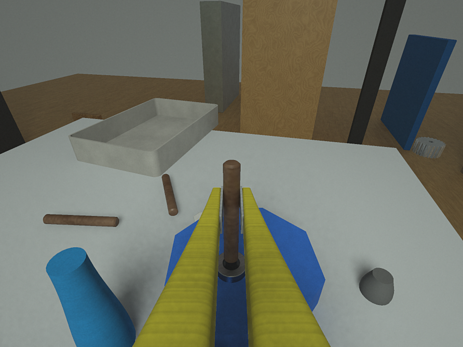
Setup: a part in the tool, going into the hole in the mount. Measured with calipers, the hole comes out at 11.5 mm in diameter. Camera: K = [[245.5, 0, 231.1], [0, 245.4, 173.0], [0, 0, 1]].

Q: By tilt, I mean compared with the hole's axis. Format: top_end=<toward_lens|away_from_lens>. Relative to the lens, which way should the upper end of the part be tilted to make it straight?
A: top_end=toward_lens
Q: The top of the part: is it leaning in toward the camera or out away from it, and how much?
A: Out away from the camera, 4 degrees
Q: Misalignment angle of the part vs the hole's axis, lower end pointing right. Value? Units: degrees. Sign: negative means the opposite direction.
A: 0
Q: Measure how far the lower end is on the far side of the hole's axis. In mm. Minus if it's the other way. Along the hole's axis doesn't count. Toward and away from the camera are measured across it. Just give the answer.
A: 3.0
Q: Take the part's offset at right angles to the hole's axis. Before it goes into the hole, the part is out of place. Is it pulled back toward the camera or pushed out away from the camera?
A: Pushed out
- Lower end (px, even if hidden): (231, 258)
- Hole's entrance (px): (231, 262)
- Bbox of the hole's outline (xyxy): [222, 255, 240, 270]
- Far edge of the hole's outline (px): (231, 255)
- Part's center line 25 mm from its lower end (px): (231, 229)
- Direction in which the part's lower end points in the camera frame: [-0.01, 0.88, 0.47]
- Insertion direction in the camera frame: [0.00, 0.85, 0.53]
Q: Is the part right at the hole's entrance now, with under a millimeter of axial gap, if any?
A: Yes
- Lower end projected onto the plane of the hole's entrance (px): (231, 259)
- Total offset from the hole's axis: 3.0 mm
